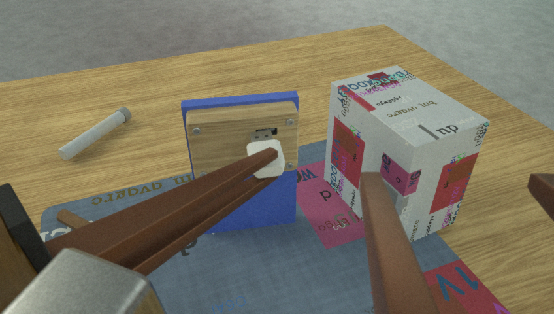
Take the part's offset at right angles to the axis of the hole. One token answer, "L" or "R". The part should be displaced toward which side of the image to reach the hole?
R
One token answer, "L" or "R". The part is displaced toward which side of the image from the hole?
L
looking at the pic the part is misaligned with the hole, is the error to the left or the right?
to the left
